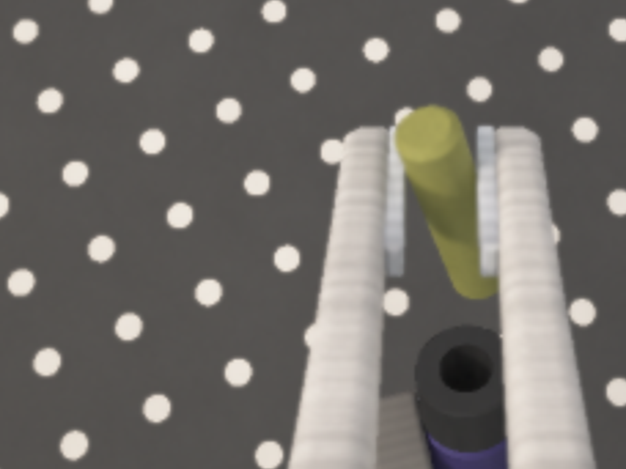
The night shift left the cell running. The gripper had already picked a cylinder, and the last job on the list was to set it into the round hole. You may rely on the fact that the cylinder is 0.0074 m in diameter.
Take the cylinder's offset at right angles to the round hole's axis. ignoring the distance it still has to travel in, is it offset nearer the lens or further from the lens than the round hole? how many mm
further from the lens, 0.8 mm

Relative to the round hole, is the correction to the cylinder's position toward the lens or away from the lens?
Toward the lens

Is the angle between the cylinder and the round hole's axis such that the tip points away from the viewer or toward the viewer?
Away

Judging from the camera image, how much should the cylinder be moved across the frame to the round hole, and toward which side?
3.2 mm toward the left

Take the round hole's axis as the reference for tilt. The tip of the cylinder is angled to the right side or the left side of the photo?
It is angled to the right side.
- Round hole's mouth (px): (465, 368)
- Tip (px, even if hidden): (481, 276)
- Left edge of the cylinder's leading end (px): (459, 280)
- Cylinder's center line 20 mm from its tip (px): (447, 188)
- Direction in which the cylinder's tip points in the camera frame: [0.22, 0.65, 0.73]
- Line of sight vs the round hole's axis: 32°
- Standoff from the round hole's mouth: 19.5 mm
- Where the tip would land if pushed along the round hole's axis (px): (488, 360)
